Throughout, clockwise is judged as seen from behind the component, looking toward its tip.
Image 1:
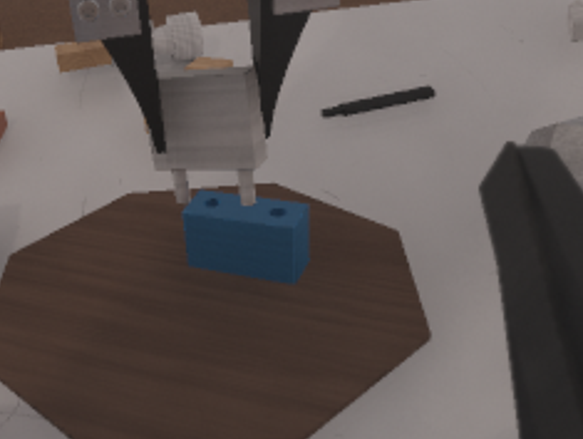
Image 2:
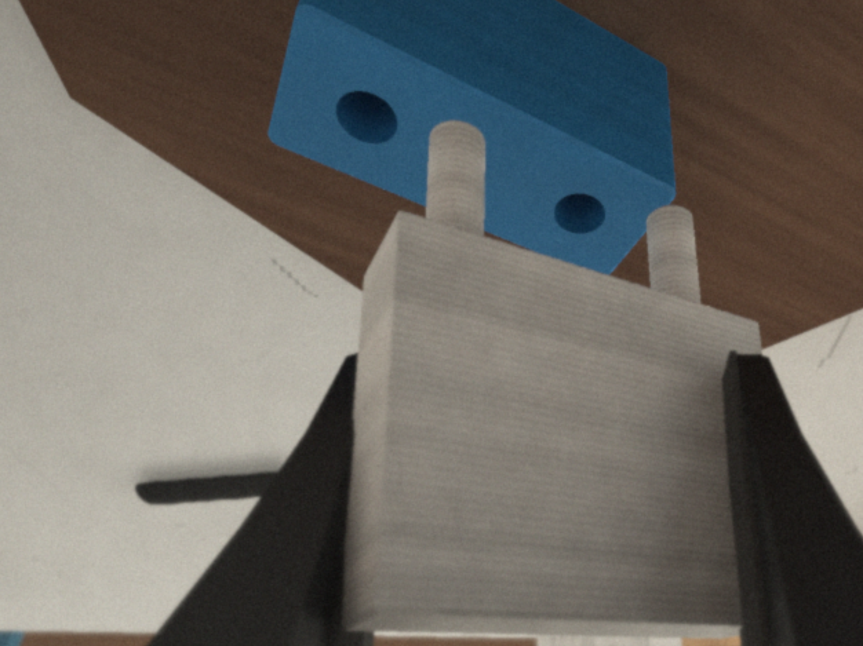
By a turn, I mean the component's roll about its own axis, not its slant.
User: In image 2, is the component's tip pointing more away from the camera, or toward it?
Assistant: away
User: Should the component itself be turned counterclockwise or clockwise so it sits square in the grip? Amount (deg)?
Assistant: counterclockwise, 31°
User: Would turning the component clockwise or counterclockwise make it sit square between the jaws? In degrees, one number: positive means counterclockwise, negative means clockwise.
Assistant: 31
